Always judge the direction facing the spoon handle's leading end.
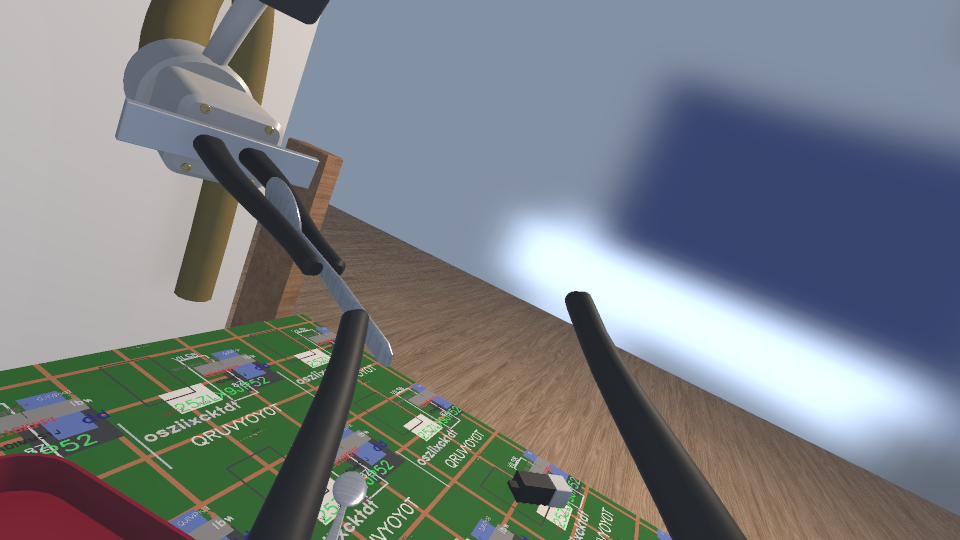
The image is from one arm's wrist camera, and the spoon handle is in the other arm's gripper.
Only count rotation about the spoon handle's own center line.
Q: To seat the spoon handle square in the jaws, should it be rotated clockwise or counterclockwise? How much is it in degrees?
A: Clockwise, 15 deg
